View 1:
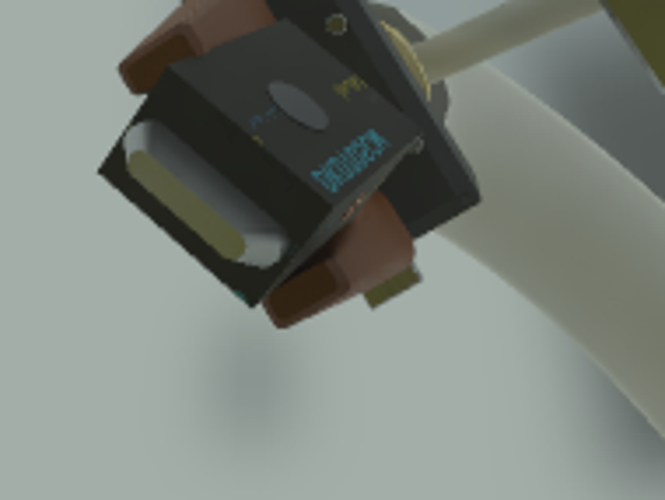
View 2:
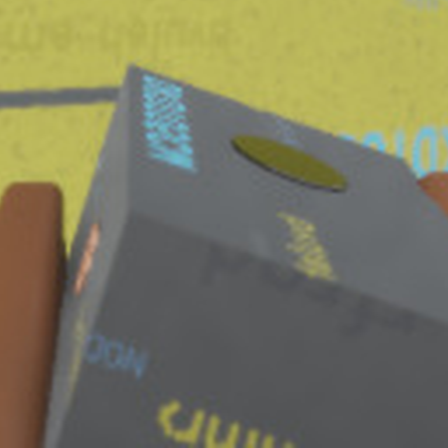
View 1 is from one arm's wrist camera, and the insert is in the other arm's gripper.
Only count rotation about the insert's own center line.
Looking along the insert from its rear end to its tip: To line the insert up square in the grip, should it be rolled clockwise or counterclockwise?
counterclockwise
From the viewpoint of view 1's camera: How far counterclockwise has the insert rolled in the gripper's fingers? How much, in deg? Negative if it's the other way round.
+19.8
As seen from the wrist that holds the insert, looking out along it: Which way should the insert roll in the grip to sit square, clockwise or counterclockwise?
counterclockwise
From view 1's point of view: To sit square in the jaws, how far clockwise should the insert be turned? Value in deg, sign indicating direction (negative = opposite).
+19.8
